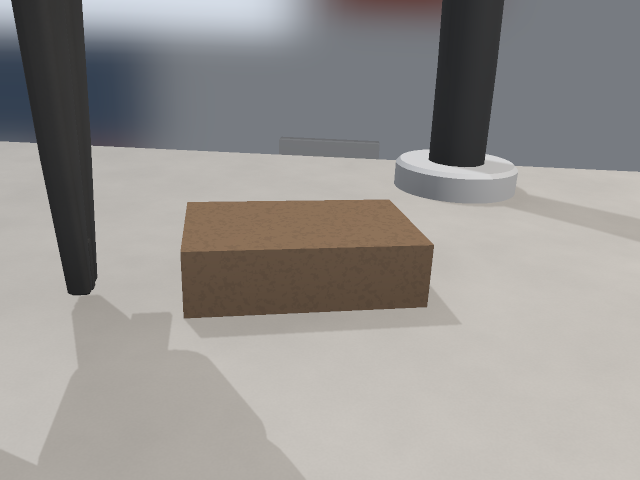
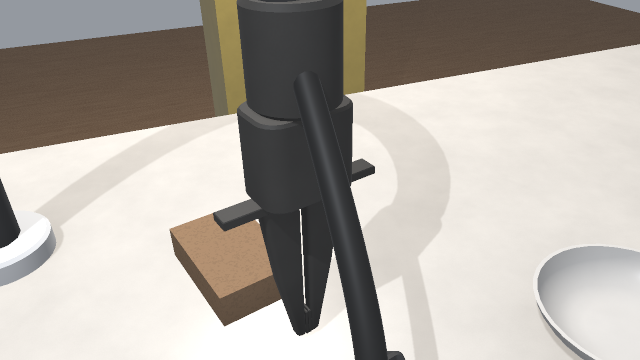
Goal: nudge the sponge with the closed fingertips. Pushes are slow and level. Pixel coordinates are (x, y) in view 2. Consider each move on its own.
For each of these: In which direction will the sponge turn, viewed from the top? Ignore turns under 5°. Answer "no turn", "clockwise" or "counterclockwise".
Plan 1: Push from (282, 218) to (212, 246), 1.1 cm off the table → counterclockwise
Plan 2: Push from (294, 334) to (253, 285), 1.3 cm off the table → no turn
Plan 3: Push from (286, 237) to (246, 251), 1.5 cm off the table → no turn
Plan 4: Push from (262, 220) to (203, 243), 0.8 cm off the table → counterclockwise
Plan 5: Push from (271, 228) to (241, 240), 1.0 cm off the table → counterclockwise
